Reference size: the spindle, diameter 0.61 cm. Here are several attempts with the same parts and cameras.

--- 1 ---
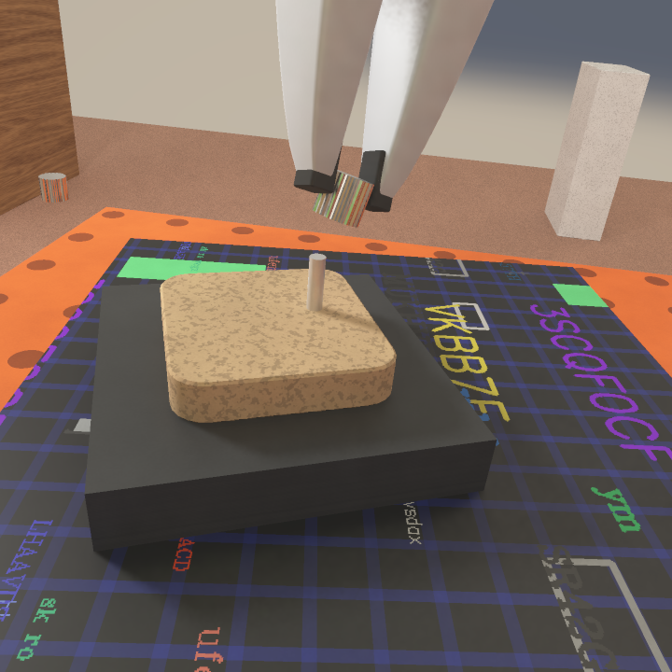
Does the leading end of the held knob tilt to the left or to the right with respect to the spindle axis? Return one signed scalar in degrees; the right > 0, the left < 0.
-16
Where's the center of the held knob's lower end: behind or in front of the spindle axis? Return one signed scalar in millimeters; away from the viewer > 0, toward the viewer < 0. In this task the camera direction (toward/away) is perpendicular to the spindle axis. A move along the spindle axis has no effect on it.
3.6
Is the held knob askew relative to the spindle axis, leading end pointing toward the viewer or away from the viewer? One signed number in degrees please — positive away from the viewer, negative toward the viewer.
-12

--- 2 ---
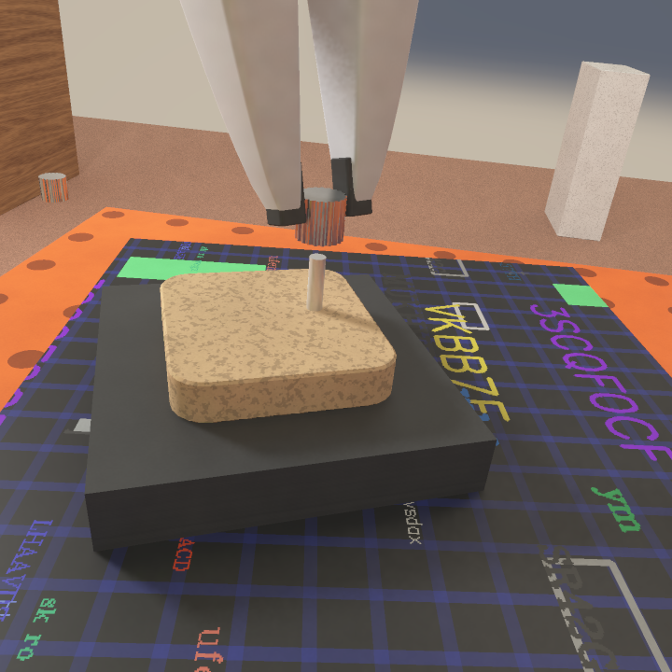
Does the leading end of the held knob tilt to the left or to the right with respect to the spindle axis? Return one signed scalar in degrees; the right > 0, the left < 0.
0
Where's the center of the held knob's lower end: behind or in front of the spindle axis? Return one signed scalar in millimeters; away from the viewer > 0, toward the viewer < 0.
0.0
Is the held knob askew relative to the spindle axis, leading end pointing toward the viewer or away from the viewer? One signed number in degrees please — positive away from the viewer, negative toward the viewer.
0

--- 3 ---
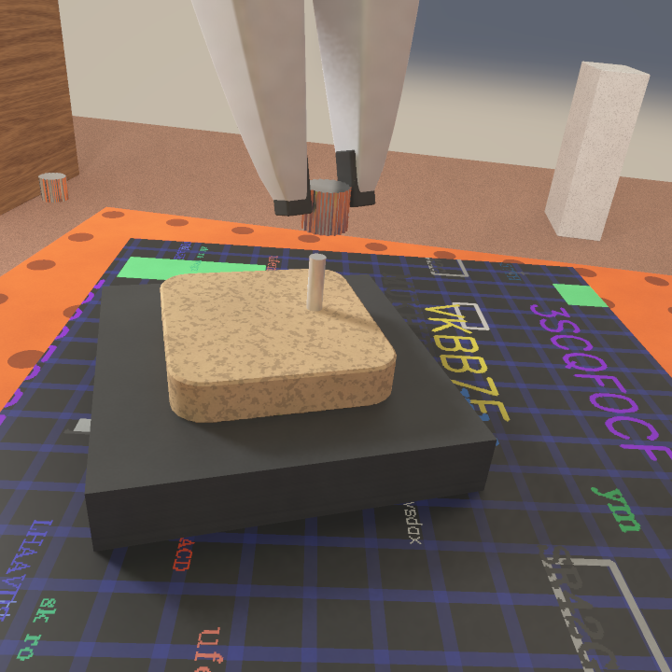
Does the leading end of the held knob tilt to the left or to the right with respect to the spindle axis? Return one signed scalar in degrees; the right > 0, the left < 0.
0
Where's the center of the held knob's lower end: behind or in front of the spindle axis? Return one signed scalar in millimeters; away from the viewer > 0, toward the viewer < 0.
9.9
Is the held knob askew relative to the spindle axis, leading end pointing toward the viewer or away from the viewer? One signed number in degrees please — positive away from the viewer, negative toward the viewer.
0

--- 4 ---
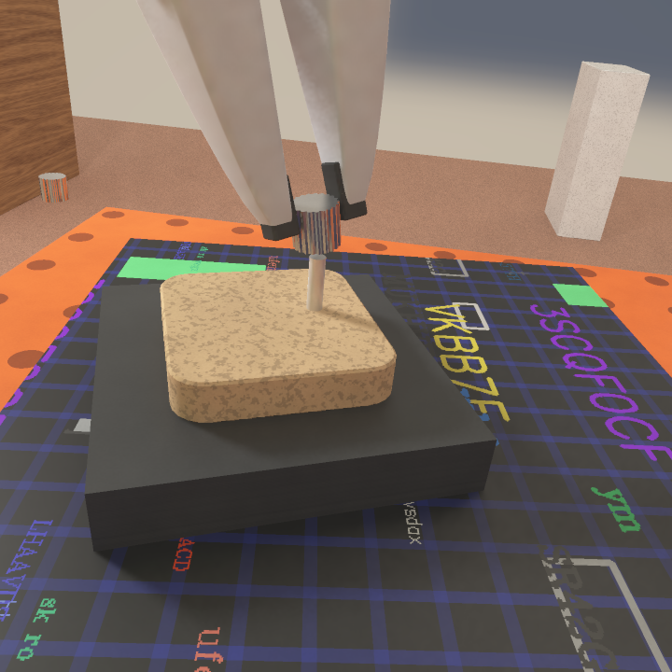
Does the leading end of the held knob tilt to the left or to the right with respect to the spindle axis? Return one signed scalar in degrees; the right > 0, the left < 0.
7
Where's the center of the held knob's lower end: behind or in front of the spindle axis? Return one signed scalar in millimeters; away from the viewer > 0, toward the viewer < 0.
1.2
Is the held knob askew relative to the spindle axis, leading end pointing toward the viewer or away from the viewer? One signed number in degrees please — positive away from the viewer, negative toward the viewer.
5

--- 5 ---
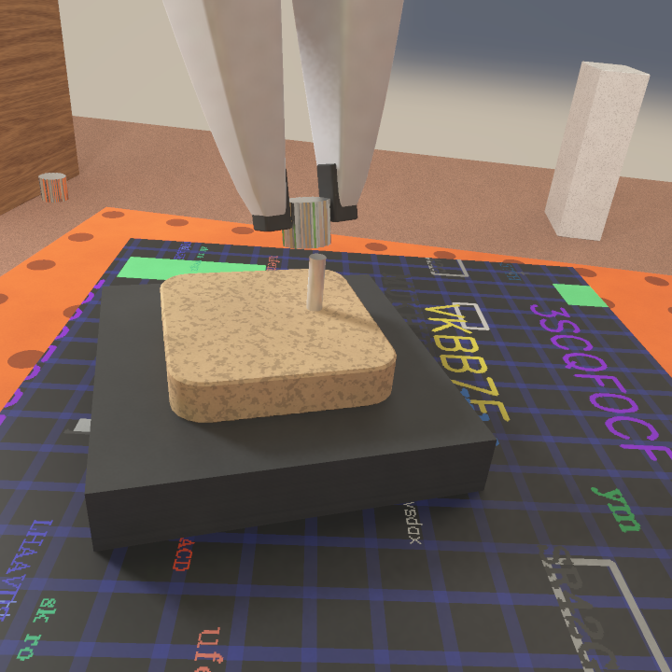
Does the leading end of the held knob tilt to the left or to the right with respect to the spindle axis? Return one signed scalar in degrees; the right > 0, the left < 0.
6
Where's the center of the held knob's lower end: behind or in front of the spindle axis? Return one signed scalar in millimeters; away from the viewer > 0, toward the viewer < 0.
0.3
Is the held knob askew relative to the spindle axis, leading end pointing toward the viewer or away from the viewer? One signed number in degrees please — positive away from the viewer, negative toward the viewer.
-10

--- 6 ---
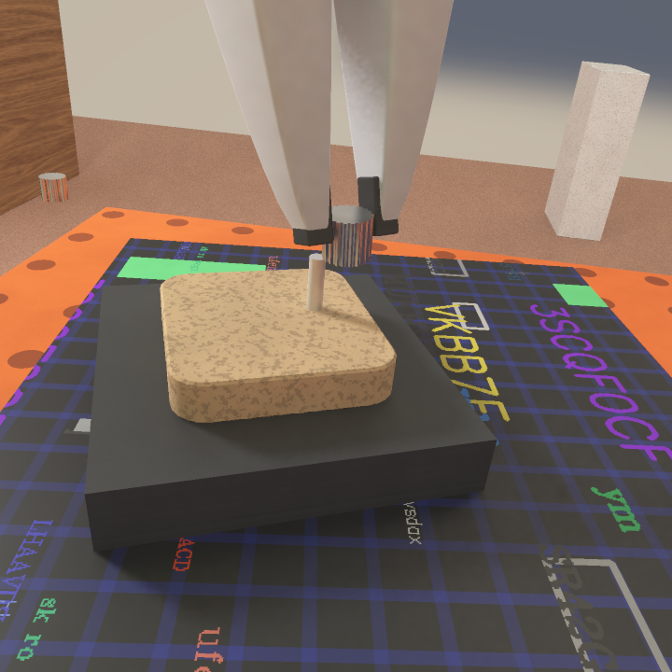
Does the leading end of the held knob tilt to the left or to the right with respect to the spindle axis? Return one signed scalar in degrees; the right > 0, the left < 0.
3
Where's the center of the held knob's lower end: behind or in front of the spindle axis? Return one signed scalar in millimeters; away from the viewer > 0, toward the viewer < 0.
-5.3
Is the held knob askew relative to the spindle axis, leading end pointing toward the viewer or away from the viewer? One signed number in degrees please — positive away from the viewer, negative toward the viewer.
3

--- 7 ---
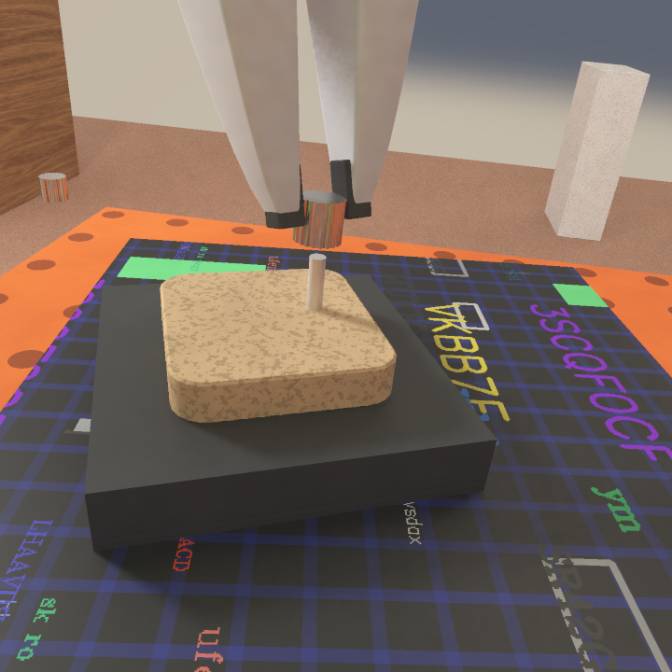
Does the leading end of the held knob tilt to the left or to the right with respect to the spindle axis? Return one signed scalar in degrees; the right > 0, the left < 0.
-2
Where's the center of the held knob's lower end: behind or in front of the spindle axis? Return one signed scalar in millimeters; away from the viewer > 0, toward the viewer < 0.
-2.2
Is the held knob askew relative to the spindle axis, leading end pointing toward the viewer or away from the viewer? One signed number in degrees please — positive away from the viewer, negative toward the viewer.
-3
